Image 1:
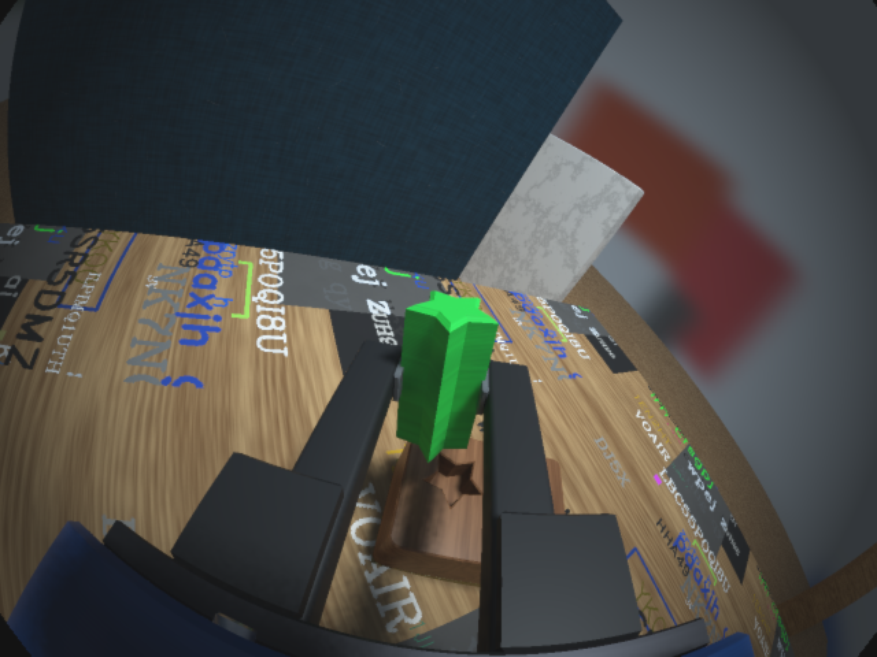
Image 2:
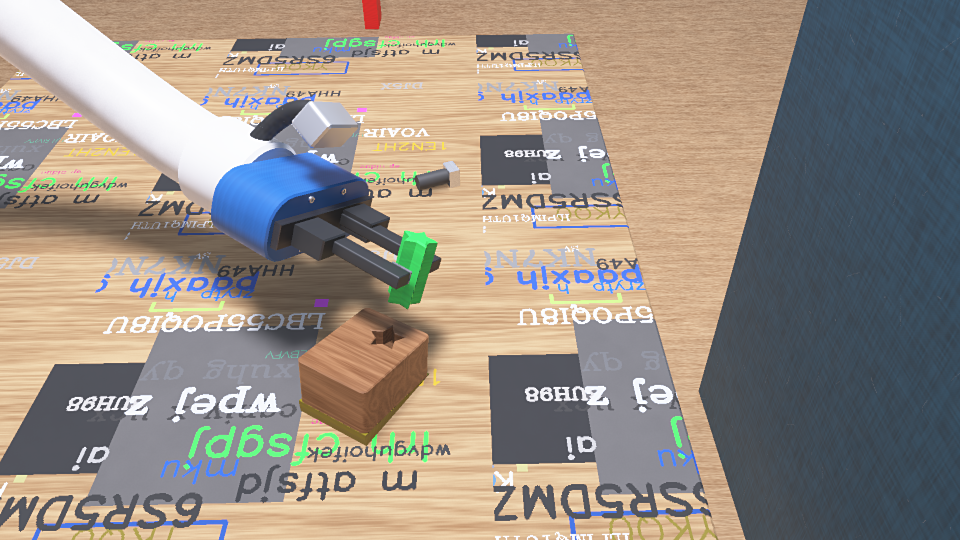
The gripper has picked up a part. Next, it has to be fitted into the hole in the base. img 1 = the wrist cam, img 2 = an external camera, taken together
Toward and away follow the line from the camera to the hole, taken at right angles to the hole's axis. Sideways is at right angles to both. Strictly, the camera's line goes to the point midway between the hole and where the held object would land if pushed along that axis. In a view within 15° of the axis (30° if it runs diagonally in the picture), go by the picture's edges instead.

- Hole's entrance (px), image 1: [454, 478]
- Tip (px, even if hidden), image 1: [432, 437]
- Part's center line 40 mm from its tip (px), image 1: [448, 337]
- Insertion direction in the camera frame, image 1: [-0.33, 0.77, 0.55]
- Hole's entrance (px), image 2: [386, 337]
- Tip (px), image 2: [401, 300]
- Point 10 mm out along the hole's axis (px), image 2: [386, 325]
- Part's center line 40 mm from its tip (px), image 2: [416, 250]
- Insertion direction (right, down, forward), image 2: [-0.07, 0.83, 0.55]
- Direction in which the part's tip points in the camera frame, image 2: [-0.28, 0.86, 0.43]
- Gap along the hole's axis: 21.5 mm
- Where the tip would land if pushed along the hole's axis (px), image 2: [401, 325]
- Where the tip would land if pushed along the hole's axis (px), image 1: [415, 465]
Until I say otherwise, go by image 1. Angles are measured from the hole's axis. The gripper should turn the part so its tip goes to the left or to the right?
So the tip goes to the left.
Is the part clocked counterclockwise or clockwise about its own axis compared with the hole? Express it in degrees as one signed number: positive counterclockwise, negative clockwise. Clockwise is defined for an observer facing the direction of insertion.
0.0
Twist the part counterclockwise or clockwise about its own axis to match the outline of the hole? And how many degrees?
0.0°
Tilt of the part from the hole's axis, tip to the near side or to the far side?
Near side
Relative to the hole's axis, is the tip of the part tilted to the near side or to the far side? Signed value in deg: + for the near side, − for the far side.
2.2
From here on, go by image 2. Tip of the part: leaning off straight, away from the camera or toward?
Toward
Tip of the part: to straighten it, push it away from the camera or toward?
Away
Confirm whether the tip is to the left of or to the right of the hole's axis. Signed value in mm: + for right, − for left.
10.7
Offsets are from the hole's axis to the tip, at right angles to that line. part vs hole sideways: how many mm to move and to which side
10.7 mm, left
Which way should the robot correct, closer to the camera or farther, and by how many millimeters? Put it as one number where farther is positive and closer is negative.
-12.4 mm
